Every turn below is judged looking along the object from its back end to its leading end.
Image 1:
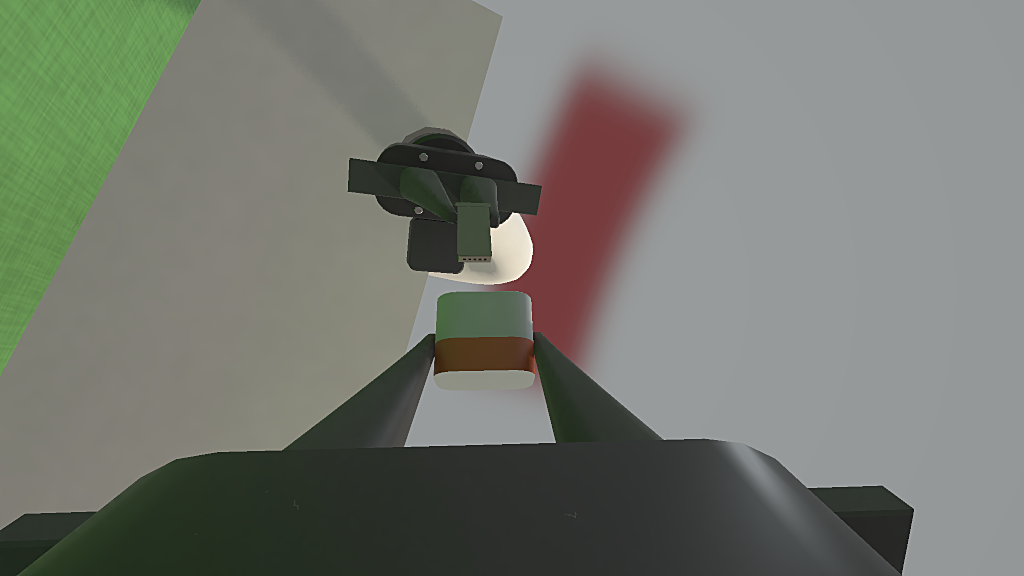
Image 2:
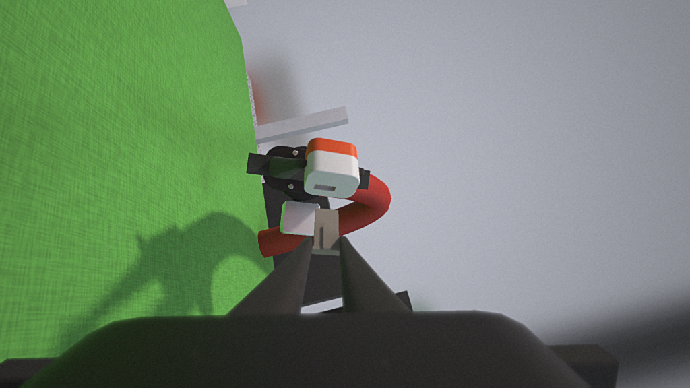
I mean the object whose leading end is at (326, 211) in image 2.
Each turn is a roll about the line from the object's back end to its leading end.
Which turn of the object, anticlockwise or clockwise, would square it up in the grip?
anticlockwise
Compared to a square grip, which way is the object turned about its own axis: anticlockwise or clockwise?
clockwise
